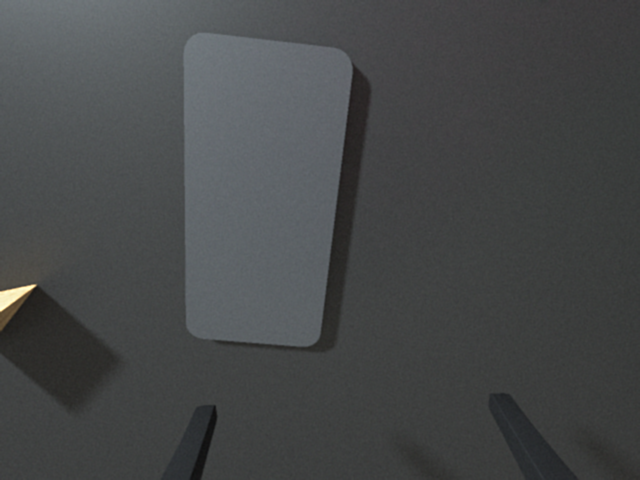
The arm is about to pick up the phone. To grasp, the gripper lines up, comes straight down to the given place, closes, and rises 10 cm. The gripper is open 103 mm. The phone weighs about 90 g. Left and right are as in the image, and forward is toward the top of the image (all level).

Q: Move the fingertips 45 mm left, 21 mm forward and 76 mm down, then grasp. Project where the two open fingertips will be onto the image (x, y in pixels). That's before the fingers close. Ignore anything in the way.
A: (157, 274) and (353, 266)

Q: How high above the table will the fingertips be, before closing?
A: 12 mm

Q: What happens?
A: The fingers miss it, and close on air.
